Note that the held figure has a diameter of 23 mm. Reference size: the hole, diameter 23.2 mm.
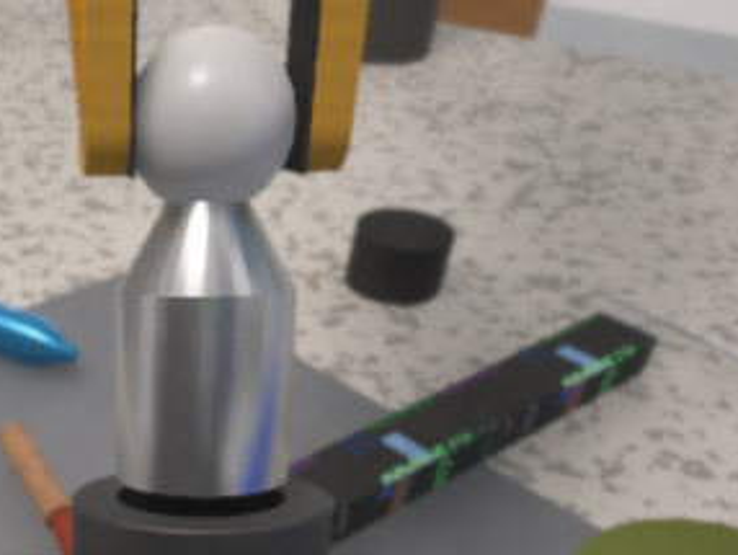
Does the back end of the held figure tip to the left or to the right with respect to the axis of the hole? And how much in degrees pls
0°

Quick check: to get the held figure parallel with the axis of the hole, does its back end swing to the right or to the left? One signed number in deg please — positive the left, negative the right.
0

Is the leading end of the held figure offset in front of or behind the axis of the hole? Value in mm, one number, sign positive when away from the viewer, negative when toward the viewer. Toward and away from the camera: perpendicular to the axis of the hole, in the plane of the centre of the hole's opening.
0.0

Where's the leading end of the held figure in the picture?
[200, 479]

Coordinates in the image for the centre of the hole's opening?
[200, 495]

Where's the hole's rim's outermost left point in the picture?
[116, 494]

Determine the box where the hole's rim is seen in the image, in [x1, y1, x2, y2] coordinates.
[116, 476, 286, 517]

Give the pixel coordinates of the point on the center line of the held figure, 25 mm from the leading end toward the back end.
[205, 287]

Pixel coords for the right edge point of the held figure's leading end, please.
[282, 479]

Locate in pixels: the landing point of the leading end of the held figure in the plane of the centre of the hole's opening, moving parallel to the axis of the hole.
[200, 495]

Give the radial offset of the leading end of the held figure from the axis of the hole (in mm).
0.1
